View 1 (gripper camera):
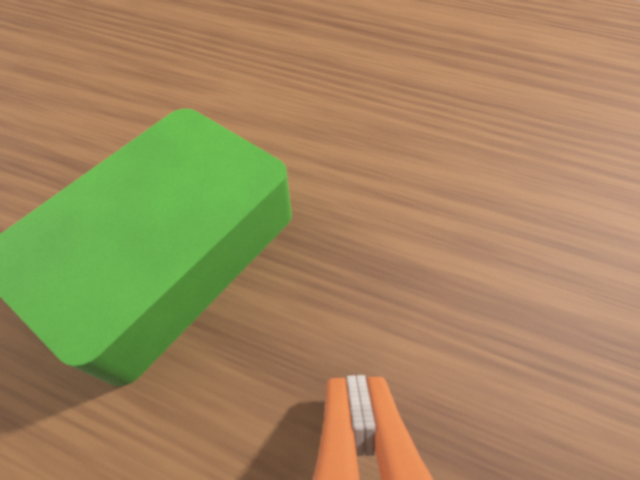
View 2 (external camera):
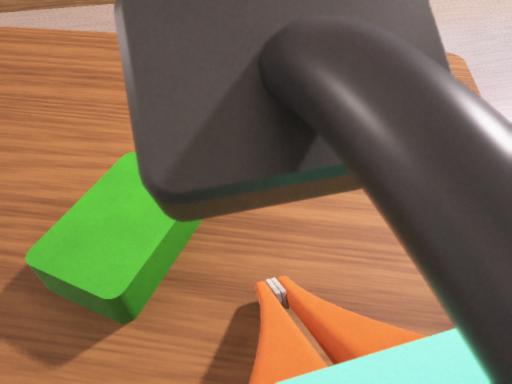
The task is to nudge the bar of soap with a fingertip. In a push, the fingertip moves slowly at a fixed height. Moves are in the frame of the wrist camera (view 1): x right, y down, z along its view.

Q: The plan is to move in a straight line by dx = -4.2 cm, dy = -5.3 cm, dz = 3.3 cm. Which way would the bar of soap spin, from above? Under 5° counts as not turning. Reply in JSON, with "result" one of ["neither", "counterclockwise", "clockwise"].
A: {"result": "counterclockwise"}
